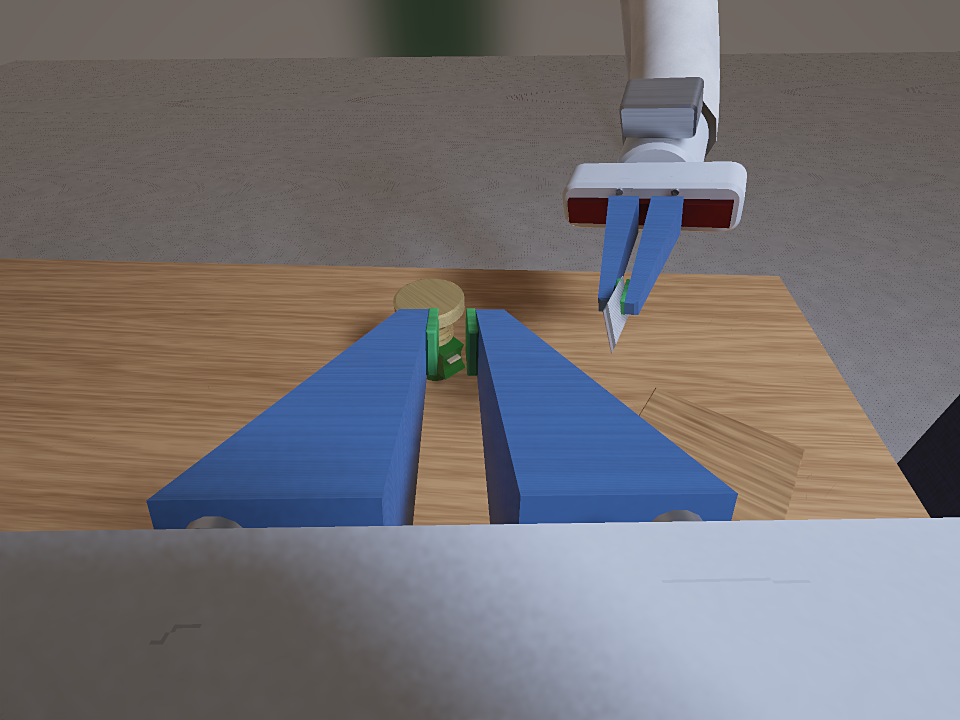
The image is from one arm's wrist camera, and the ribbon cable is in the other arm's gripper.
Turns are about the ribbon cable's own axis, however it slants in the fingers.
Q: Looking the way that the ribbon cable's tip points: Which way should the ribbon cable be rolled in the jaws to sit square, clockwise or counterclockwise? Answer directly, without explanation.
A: counterclockwise
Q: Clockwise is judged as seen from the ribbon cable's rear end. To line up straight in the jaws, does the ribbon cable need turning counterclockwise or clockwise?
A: counterclockwise
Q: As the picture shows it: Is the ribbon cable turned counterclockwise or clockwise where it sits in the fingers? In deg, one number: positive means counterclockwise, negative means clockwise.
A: 13
